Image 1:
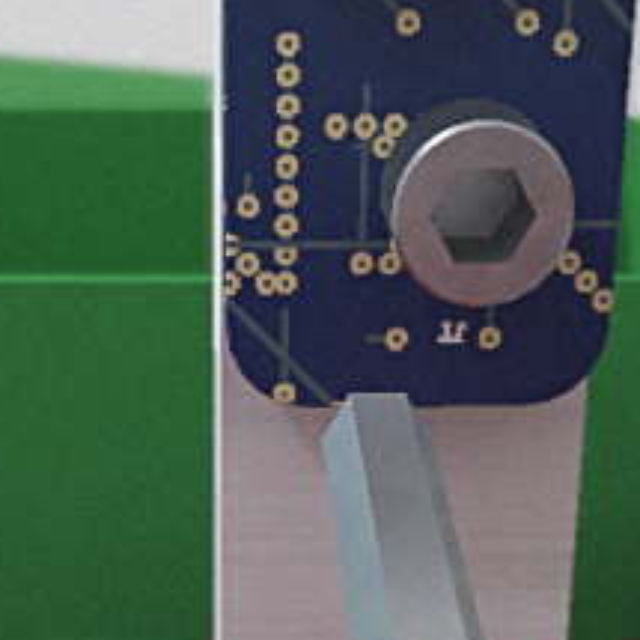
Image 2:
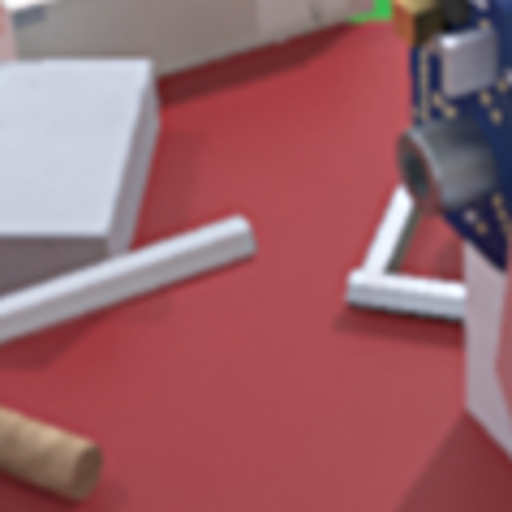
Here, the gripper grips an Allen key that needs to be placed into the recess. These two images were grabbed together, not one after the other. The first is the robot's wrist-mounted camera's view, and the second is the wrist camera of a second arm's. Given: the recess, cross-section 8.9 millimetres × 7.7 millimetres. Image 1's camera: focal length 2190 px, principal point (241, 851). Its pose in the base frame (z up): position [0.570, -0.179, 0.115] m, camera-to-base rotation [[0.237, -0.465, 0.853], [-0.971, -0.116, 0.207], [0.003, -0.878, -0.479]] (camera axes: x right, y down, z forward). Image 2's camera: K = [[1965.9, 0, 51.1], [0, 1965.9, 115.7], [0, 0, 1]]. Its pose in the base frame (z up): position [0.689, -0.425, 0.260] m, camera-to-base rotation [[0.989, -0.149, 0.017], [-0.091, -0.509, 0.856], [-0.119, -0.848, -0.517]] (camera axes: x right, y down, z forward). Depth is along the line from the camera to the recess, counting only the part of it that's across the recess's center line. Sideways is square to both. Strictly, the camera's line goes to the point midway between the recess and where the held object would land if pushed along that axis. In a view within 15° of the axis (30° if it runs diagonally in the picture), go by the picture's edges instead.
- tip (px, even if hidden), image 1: (376, 436)
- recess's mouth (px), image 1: (483, 216)
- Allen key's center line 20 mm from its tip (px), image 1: (397, 541)
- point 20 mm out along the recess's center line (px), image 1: (517, 276)
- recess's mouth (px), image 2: (416, 174)
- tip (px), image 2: (248, 238)
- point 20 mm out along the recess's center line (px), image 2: (308, 209)
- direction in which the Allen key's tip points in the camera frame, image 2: [0.93, -0.30, 0.21]
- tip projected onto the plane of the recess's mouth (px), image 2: (386, 193)
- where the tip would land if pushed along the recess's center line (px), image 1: (349, 338)
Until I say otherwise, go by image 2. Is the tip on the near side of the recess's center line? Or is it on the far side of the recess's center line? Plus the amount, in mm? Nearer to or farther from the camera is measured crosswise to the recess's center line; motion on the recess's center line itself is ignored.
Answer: 15 mm to the far side
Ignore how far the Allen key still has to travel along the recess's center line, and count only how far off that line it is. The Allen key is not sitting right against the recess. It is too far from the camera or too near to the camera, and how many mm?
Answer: Too far from the camera, by 15 mm.
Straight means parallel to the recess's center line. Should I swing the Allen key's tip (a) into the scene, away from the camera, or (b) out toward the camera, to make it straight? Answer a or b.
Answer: a
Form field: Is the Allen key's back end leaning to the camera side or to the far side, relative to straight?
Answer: The back end leans 2° to the far side.
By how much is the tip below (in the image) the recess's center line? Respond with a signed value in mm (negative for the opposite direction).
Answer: 2
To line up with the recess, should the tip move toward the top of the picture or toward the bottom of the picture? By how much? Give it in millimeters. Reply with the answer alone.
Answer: 2 mm up
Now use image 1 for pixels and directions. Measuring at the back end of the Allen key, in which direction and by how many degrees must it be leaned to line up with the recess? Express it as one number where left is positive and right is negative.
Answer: -2°
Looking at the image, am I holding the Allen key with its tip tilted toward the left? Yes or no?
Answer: No
